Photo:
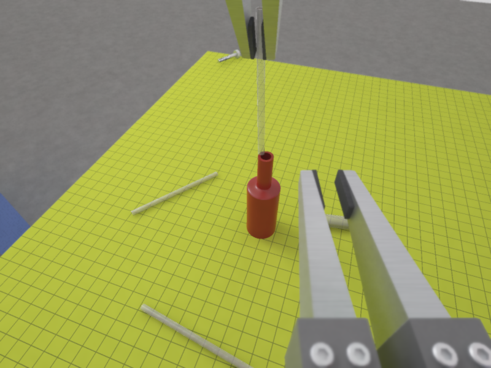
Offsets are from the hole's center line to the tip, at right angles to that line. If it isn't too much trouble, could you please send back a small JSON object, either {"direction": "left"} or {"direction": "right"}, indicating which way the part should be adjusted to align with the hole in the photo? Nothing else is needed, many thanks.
{"direction": "right"}
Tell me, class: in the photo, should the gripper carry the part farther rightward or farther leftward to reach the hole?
It should carry it farther rightward.
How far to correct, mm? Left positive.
-3.6 mm
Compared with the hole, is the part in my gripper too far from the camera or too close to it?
It's too far from the camera.
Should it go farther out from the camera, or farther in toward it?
Farther in toward the camera, 3.1 mm.
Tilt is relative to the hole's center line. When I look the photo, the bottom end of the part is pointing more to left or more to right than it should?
right
